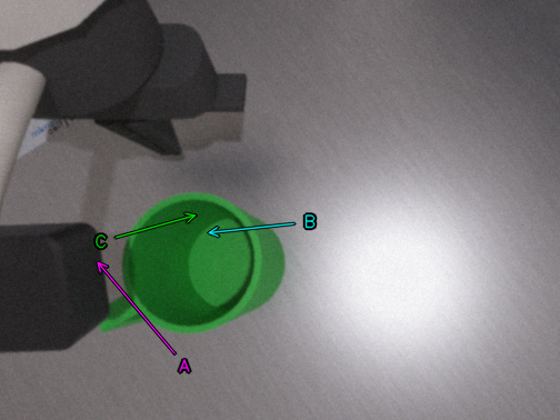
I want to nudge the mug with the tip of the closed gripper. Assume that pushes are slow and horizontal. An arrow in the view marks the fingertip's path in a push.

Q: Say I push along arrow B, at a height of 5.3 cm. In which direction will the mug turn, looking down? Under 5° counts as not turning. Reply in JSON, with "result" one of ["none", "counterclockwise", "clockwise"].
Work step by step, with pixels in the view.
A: The push goes from (294, 223) to (209, 232).
In the view, it goes mostly left.
The center of mass is at (211, 267). Projected to the push's height, it's at (202, 267).
The push's line passes above the center of mass.
Pushing left, above the center of mass, turns it counterclockwise.
Answer: {"result": "counterclockwise"}
